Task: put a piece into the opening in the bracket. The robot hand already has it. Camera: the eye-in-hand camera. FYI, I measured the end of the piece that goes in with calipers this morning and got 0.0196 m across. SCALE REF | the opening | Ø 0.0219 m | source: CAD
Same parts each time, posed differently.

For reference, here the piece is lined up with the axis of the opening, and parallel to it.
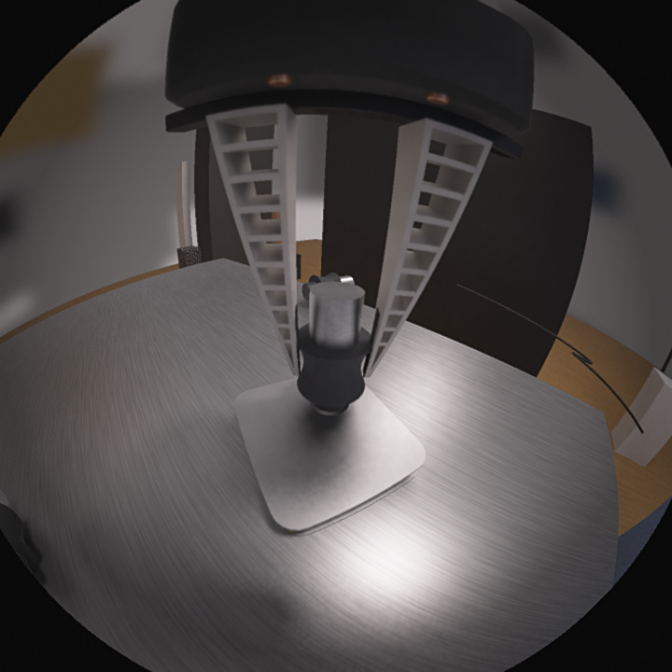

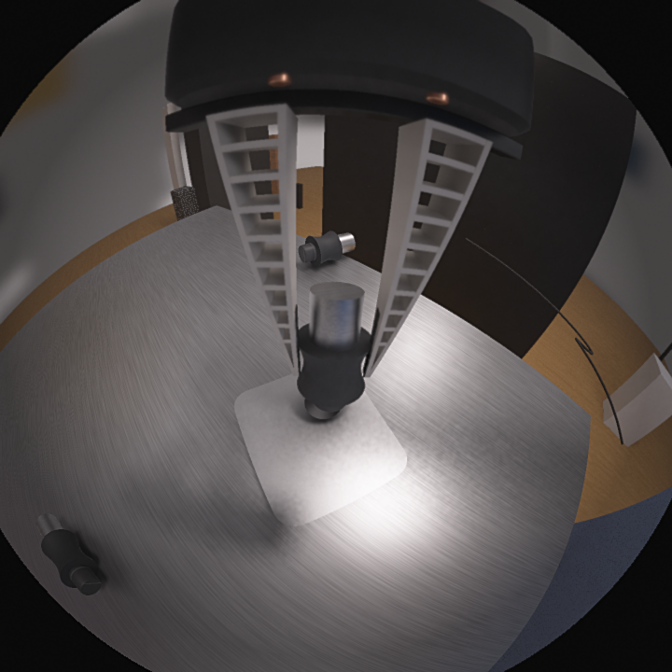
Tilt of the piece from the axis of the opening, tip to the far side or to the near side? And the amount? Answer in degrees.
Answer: Near side, 18°
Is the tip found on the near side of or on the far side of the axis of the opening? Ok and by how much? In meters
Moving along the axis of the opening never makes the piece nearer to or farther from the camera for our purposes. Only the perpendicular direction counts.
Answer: Near side, 0.0019 m
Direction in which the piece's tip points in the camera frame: [-0.04, 0.87, 0.50]
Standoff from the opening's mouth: 0.0074 m

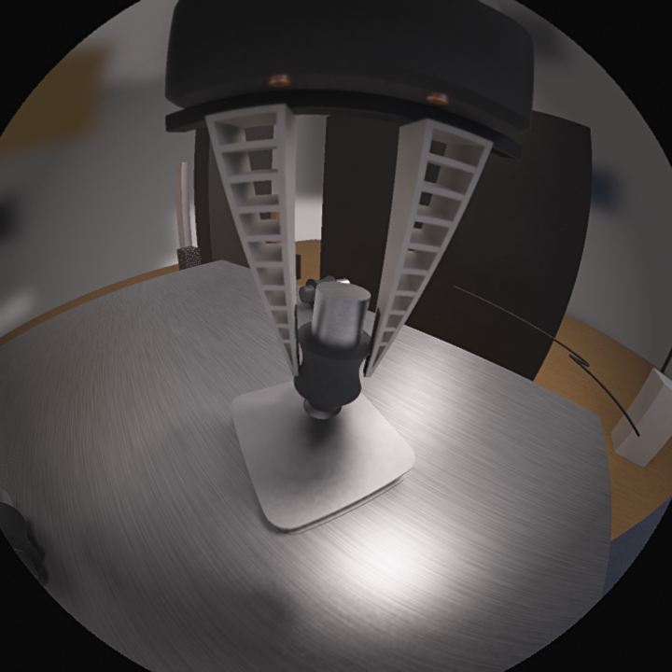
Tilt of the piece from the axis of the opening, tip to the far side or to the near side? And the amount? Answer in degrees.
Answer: Near side, 1°
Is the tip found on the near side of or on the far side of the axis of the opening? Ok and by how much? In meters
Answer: Near side, 0.0015 m
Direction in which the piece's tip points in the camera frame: [-0.13, 0.87, 0.48]
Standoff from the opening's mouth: 0.0054 m

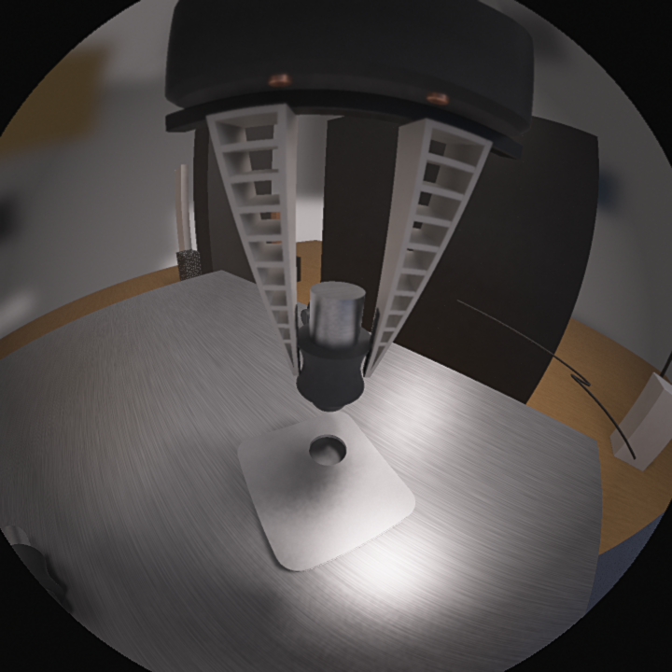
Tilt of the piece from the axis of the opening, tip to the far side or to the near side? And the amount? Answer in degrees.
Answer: 0°
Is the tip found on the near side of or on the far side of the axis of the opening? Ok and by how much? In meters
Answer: Far side, 0.0153 m
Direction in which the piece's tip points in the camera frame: [-0.06, 0.87, 0.49]
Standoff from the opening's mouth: 0.0265 m

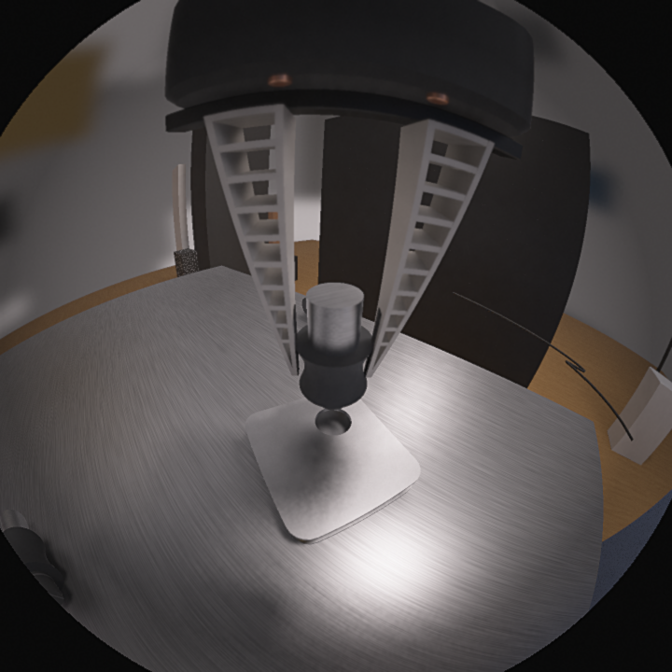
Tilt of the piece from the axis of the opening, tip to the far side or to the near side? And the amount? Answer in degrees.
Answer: Far side, 6°
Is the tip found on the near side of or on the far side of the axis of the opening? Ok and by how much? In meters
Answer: Far side, 0.0022 m
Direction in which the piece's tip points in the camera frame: [0.00, 0.81, 0.58]
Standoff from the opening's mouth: 0.0184 m

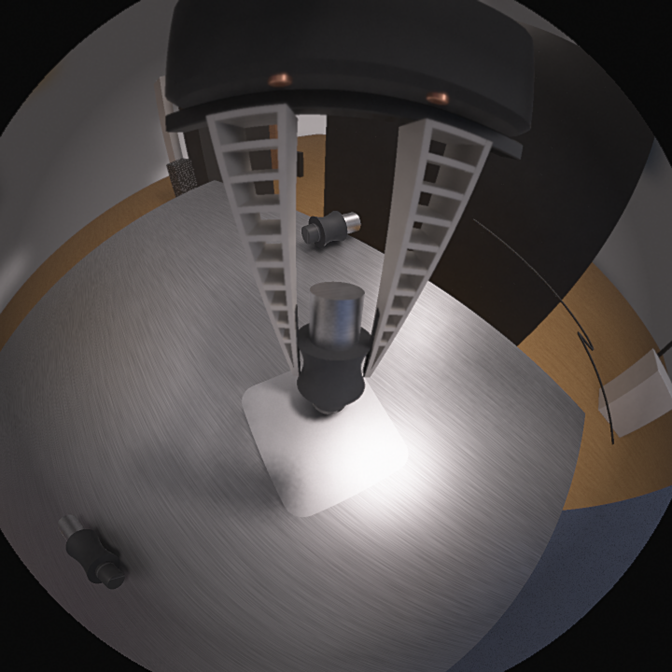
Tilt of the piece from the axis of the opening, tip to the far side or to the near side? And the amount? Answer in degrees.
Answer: Near side, 26°
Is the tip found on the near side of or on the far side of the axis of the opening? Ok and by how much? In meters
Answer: Near side, 0.0048 m
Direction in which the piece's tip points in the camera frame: [-0.04, 0.87, 0.50]
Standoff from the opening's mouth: 0.0093 m

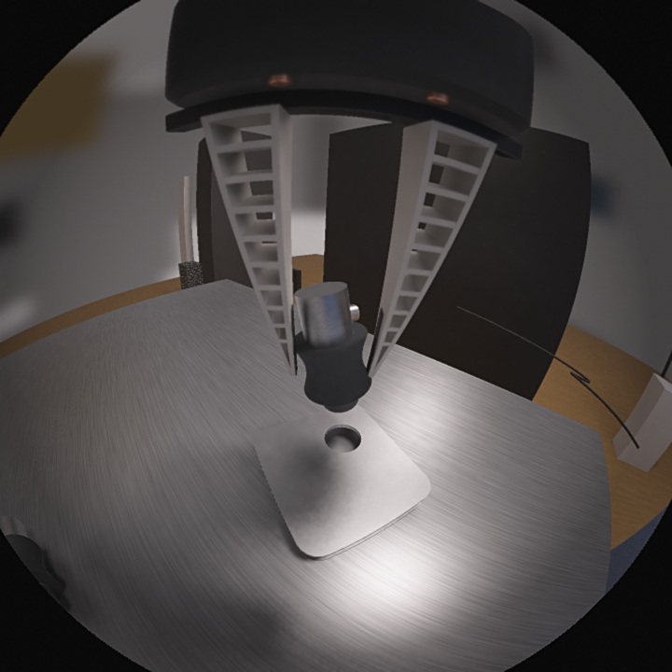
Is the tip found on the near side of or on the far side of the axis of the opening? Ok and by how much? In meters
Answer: Far side, 0.0052 m
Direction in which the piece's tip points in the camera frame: [0.16, 0.89, 0.42]
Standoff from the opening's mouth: 0.0252 m

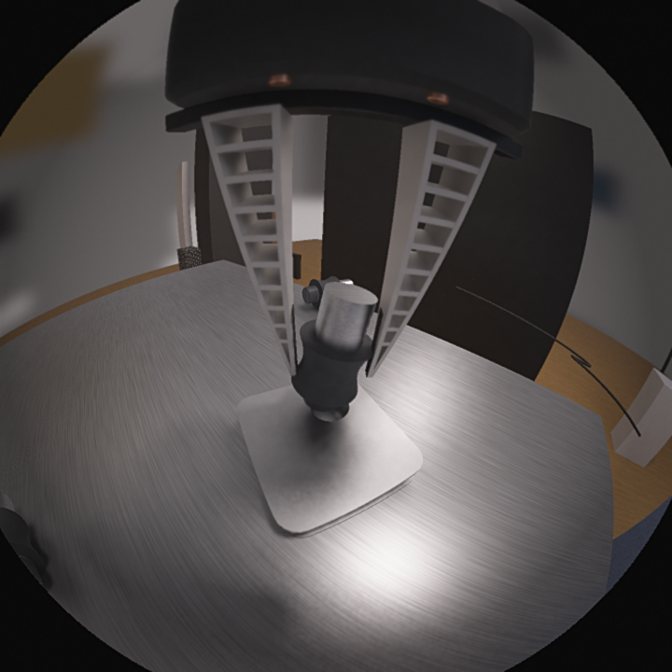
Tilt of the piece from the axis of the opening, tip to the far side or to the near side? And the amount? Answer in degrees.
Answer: Near side, 1°
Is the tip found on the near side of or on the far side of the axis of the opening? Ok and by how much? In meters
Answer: Near side, 0.0003 m
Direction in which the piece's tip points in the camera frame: [-0.23, 0.85, 0.48]
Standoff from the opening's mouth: 0.0060 m
